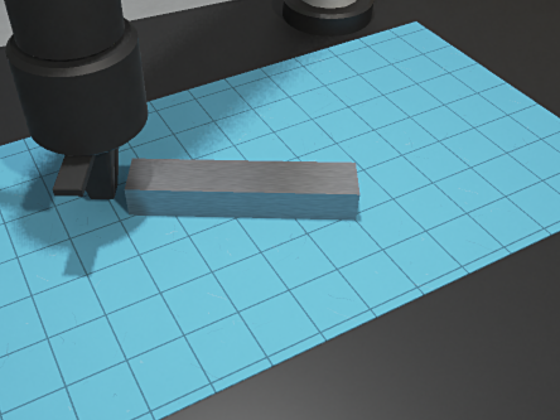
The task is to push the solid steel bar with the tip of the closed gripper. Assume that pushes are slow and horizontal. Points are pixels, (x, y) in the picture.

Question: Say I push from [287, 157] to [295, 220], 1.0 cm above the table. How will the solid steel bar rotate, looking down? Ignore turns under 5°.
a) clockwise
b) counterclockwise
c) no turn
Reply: a
